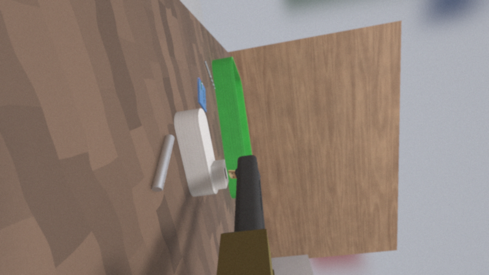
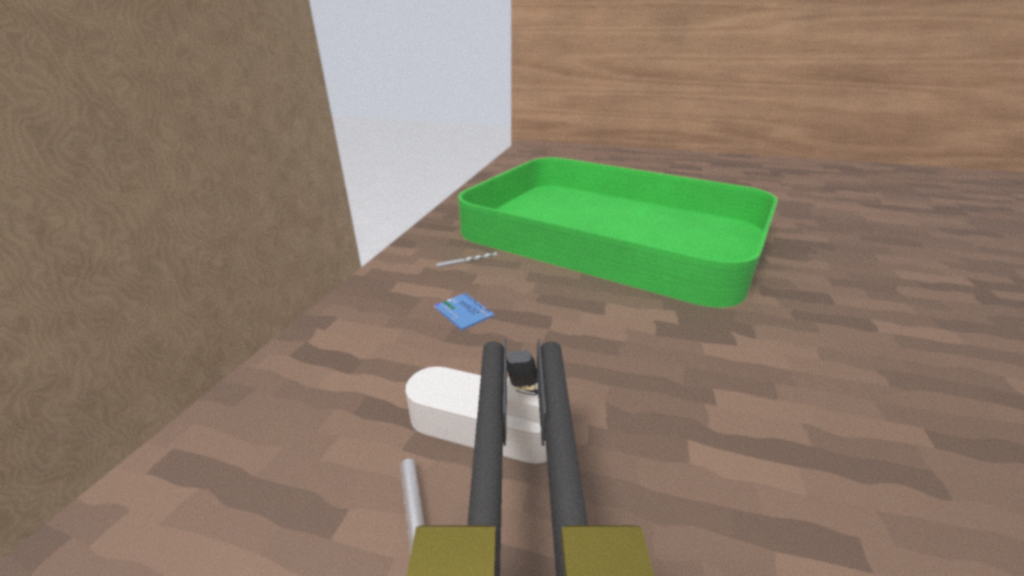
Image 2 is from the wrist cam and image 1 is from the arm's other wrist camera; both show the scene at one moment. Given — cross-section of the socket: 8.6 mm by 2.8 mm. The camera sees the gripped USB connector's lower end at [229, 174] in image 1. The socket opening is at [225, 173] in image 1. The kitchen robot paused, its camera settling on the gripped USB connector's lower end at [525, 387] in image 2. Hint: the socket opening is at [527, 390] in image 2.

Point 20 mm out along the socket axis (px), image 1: [249, 170]
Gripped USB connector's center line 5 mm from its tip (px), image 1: [235, 174]
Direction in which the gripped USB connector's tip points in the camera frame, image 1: [-0.89, 0.05, 0.44]
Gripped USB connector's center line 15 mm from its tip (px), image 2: [521, 369]
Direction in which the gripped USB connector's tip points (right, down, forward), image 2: [0.12, 0.61, 0.78]
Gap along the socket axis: 4 mm
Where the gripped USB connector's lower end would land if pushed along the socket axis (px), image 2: [525, 394]
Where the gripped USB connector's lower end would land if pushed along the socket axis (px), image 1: [225, 174]
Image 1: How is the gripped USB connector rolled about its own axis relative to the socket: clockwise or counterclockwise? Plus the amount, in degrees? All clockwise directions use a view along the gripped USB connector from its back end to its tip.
18° counterclockwise
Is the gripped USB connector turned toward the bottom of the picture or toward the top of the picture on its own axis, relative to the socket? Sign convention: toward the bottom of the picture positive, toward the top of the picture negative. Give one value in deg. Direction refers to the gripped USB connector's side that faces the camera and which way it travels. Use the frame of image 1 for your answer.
18
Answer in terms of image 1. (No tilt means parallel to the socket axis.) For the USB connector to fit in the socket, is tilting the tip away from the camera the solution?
No
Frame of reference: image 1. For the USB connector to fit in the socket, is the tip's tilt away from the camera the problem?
Yes
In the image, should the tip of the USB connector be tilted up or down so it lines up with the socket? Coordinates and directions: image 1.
down
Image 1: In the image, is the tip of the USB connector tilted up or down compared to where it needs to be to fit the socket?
up
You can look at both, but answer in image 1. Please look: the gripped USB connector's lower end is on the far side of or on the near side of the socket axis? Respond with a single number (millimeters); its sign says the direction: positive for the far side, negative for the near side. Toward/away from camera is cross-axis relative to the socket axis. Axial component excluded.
-2
